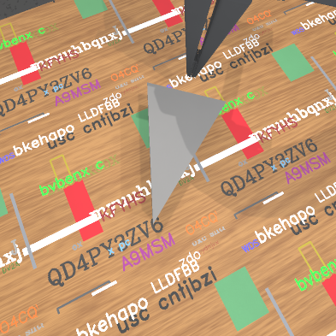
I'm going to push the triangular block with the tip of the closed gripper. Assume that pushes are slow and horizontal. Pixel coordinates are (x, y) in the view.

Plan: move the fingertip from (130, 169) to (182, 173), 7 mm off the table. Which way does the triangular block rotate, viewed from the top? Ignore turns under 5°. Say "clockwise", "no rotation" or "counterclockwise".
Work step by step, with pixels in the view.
In the view, it goes mostly right.
The center of mass is at (173, 139). Projected to the push's height, it's at (172, 144).
The push's line passes below the center of mass.
Pushing right, below the center of mass, turns it counterclockwise.
Answer: counterclockwise
